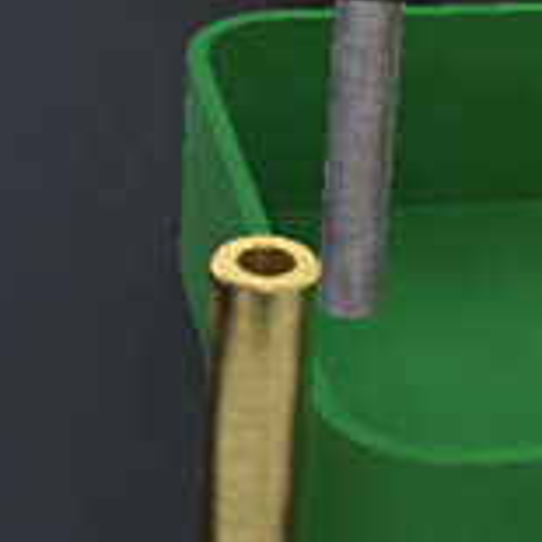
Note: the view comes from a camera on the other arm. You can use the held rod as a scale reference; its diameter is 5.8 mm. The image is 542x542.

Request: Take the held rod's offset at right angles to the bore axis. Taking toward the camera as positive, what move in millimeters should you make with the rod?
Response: -15.9 mm
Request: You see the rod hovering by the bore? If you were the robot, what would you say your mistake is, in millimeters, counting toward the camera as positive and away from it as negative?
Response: +15.9 mm
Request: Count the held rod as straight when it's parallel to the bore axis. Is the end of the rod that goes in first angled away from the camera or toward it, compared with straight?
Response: toward
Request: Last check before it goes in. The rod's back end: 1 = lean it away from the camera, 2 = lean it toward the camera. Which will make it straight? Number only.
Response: 2
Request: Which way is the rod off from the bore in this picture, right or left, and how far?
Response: Right, 8.1 mm
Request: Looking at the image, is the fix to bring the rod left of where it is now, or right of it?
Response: The fix is to bring it left.
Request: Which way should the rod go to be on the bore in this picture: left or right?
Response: left
